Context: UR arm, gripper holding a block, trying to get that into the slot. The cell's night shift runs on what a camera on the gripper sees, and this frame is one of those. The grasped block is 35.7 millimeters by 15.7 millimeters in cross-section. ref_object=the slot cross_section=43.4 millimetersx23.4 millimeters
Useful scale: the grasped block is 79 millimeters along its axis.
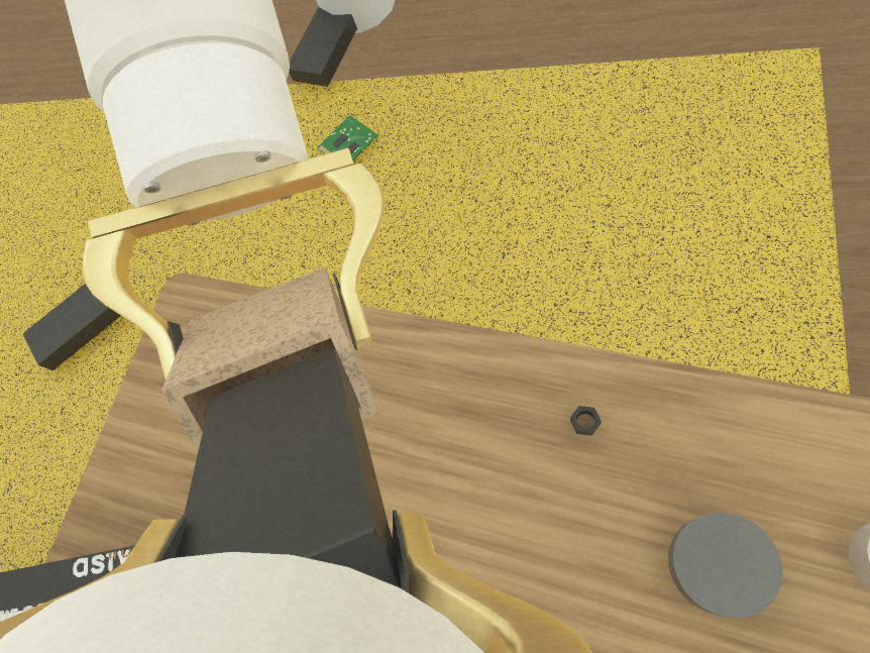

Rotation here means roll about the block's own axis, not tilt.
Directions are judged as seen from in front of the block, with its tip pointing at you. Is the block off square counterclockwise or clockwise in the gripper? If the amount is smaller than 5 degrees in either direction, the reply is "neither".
Clockwise

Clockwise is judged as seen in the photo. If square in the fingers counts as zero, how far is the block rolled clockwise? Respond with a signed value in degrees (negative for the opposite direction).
-22

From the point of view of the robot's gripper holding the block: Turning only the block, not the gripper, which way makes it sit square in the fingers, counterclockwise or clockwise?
Clockwise

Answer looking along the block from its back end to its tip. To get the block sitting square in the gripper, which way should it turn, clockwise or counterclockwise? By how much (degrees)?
22 degrees clockwise
